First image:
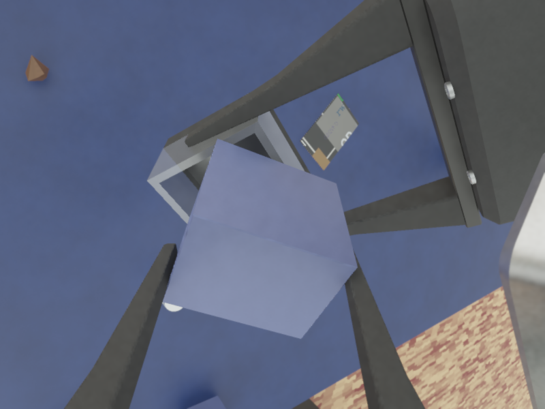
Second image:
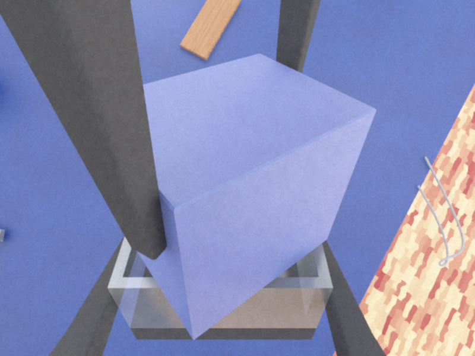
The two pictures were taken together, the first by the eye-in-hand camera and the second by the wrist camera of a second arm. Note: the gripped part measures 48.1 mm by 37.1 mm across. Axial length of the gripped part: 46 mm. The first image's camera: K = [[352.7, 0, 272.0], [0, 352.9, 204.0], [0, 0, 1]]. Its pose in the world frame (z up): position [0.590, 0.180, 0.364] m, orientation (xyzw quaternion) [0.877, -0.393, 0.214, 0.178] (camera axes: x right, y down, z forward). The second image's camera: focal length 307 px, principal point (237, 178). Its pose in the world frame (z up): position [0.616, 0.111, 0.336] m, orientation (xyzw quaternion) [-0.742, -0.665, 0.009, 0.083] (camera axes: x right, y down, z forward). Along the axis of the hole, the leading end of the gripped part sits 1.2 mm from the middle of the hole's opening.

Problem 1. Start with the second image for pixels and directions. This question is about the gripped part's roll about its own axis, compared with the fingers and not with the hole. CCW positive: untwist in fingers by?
+22°
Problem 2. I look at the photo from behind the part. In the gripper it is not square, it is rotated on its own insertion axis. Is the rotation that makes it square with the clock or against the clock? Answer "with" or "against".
against
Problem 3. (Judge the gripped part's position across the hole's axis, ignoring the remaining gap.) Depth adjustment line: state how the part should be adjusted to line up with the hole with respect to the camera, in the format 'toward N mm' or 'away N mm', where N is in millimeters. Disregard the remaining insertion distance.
away 9.7 mm
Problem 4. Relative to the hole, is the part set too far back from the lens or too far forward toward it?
Too far forward toward the lens, 9.7 mm.
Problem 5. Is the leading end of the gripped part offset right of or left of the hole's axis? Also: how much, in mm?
1.2 mm right
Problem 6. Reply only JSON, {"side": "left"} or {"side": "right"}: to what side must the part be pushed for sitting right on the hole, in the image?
{"side": "left"}
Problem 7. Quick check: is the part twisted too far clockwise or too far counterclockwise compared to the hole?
counterclockwise
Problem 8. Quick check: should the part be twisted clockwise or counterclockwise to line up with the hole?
clockwise
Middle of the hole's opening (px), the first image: (243, 209)
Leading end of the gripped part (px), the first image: (260, 199)
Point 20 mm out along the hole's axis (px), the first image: (239, 242)
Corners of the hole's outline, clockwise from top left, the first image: (158, 183), (254, 133), (318, 233), (234, 266)
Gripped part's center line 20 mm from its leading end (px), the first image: (258, 231)
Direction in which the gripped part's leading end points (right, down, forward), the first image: [0.01, -0.58, 0.82]
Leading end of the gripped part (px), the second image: (228, 238)
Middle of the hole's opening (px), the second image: (223, 217)
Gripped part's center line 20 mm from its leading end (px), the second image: (229, 192)
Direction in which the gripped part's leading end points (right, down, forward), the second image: [-0.04, 0.74, 0.67]
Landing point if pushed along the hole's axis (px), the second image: (228, 241)
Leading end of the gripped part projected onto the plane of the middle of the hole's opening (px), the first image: (260, 197)
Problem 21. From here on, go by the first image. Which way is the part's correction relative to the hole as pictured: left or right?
Left
